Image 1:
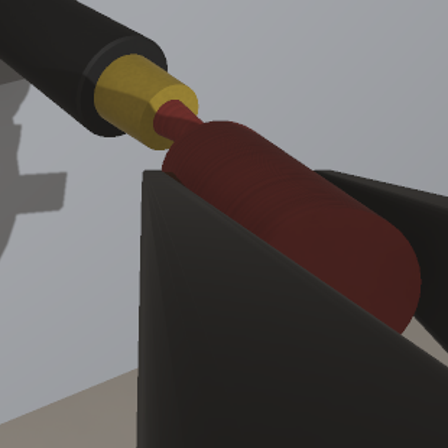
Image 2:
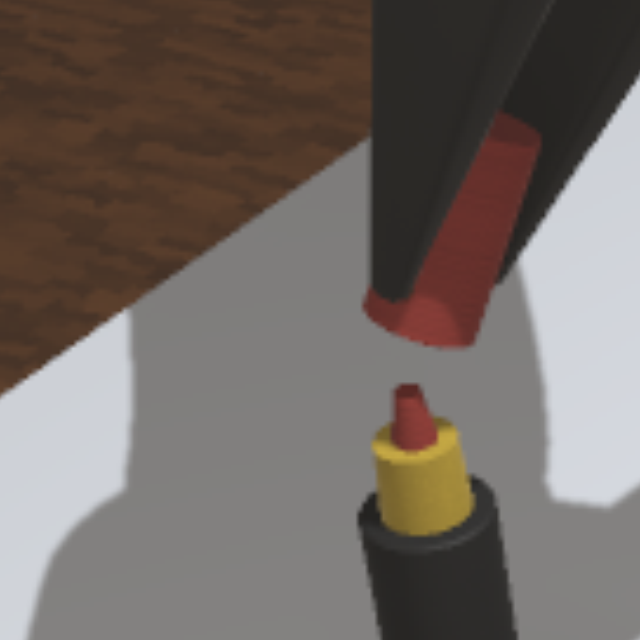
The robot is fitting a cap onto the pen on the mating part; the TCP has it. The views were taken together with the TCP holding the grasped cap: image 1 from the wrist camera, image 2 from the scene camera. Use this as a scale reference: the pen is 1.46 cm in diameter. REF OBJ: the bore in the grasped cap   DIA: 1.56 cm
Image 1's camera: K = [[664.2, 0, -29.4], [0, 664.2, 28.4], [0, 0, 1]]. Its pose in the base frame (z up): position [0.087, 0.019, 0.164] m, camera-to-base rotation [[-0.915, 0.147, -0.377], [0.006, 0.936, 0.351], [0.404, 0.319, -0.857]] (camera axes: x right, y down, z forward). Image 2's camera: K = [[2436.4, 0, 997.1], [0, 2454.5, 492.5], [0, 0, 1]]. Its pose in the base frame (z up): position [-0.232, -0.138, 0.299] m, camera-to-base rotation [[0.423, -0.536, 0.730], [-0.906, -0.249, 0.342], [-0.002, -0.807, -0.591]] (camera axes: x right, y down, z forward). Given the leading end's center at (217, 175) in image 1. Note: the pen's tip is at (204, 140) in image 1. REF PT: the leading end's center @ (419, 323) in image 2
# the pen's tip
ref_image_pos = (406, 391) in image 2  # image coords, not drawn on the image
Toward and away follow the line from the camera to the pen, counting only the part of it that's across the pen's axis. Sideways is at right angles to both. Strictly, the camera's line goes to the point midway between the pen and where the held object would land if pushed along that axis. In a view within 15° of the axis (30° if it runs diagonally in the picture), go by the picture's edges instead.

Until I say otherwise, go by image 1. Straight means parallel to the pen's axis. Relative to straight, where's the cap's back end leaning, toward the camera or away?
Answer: It's leaning toward the camera.

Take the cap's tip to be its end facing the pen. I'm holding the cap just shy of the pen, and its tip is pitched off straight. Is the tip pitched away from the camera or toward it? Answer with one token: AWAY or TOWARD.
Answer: AWAY

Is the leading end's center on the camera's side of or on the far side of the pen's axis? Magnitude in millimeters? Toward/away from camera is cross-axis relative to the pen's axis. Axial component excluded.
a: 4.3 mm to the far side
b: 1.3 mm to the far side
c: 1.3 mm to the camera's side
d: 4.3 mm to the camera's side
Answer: d

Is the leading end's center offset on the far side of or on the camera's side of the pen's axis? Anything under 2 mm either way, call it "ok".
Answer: Camera's side
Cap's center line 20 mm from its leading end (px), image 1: (276, 232)
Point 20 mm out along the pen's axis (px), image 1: (302, 205)
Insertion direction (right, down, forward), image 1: [-0.40, -0.32, 0.86]
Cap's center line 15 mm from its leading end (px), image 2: (448, 234)
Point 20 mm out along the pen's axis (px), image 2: (387, 279)
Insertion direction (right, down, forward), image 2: [0.00, 0.81, 0.59]
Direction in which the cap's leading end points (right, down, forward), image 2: [-0.37, 0.88, 0.32]
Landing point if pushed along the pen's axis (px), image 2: (427, 373)
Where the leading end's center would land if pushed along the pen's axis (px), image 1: (178, 148)
